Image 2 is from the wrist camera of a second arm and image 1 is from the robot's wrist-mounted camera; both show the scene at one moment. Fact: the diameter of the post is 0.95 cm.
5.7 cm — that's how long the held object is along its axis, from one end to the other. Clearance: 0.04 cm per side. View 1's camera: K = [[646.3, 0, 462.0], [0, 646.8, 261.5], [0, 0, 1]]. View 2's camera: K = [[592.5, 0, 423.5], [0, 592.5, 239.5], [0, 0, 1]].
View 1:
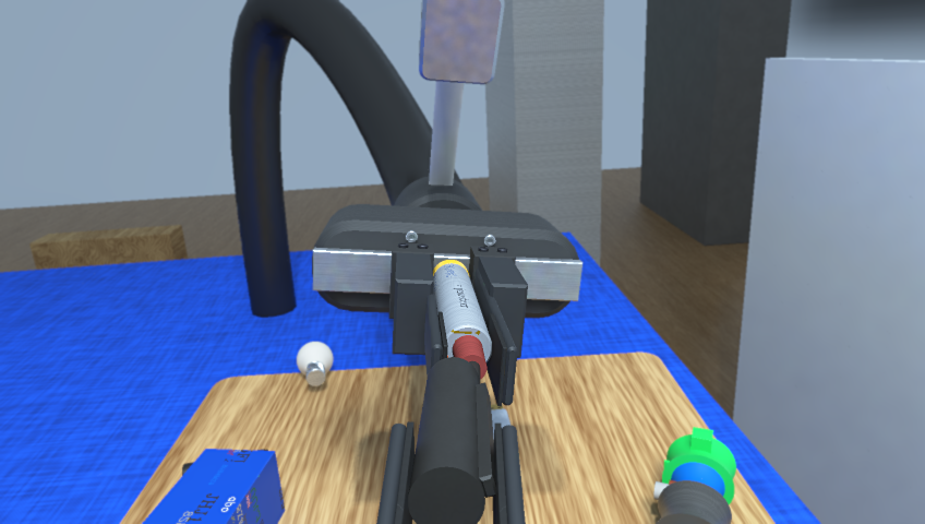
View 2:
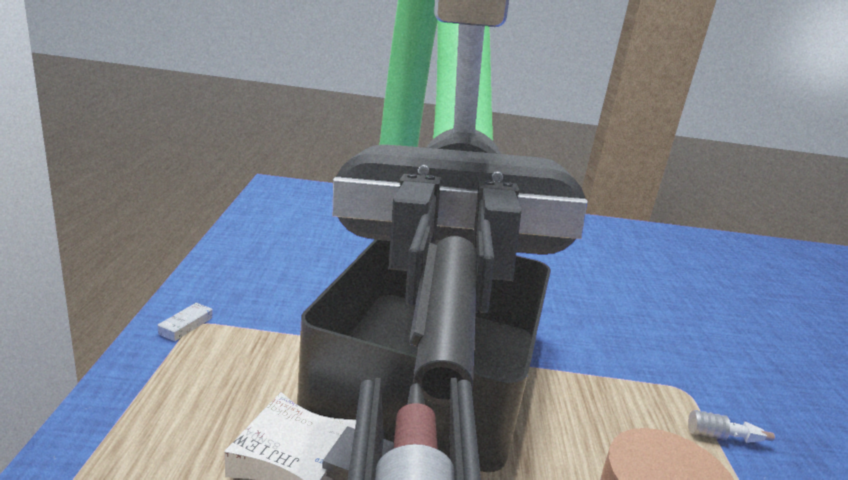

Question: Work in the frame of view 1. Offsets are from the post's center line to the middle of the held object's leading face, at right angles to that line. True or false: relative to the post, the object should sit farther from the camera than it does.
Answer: True

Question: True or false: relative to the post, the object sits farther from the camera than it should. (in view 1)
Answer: False

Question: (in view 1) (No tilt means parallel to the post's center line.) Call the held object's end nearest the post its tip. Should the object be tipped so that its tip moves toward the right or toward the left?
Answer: Its tip should move toward the left.

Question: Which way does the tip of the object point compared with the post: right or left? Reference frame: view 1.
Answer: Right

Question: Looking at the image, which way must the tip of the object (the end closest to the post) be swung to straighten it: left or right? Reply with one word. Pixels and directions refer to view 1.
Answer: left

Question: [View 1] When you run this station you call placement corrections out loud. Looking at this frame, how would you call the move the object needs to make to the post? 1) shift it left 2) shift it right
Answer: 2

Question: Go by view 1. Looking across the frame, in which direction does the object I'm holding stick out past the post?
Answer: To the left.

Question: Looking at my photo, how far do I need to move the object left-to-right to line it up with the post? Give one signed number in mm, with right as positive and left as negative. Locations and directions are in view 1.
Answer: +5.8 mm

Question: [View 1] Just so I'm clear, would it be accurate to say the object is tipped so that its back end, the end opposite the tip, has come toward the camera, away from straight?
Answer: Yes
